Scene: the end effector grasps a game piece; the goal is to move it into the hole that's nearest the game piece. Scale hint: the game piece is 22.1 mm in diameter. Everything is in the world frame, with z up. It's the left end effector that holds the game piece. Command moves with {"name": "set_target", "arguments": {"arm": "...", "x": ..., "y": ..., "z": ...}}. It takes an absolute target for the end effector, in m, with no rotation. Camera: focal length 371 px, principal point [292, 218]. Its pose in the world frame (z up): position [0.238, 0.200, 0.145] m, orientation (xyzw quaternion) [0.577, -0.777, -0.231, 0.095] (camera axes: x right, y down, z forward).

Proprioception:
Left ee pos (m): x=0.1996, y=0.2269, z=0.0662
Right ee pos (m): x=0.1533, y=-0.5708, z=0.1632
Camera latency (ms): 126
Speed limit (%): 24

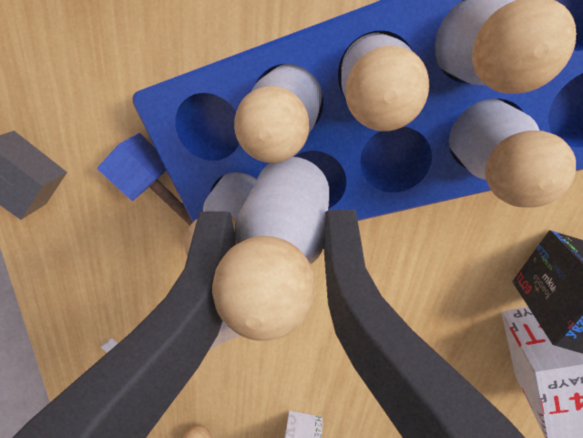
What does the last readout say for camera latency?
126 ms
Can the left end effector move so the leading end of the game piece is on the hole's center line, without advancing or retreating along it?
{"name": "set_target", "arguments": {"arm": "left", "x": 0.1906, "y": 0.2250, "z": 0.0662}}
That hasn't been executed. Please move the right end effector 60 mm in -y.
{"name": "set_target", "arguments": {"arm": "right", "x": 0.1533, "y": -0.6308, "z": 0.1632}}
